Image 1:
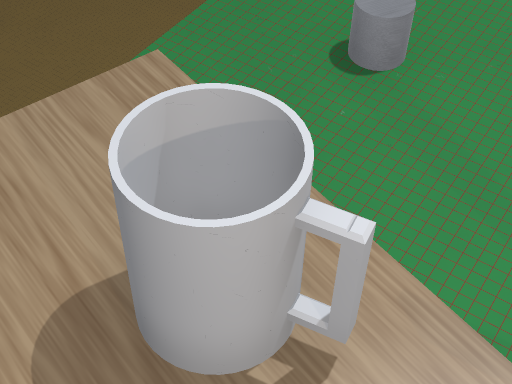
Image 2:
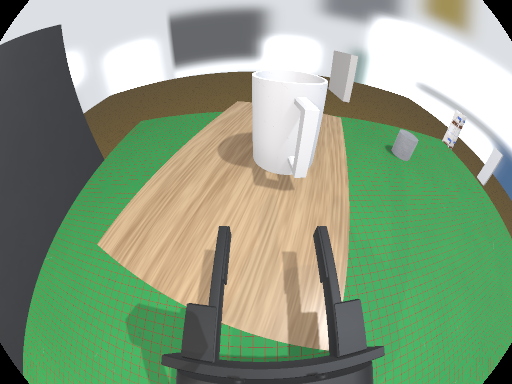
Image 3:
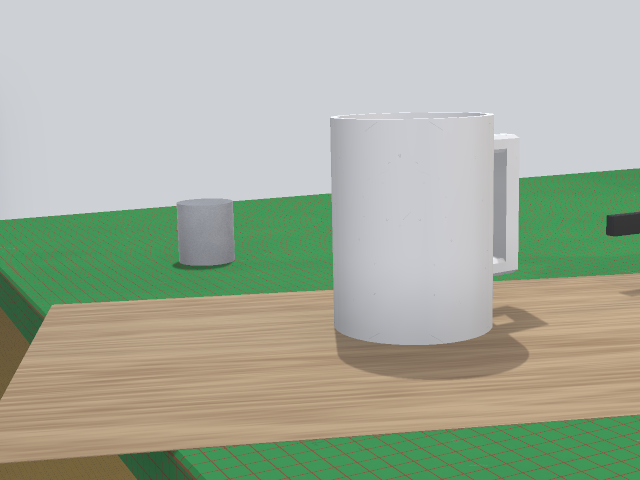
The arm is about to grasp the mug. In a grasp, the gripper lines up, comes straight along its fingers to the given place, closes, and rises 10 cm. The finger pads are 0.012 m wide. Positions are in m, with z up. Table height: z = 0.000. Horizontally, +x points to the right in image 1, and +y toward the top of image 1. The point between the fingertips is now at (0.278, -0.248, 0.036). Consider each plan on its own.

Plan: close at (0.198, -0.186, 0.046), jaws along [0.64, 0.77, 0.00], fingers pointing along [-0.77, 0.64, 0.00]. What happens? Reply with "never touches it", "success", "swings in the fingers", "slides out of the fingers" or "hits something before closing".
hits something before closing

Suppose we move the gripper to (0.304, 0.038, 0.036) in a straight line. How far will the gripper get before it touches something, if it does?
All the way

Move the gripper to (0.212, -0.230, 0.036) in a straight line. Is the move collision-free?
Yes

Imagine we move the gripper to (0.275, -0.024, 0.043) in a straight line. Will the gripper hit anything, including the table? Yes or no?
No
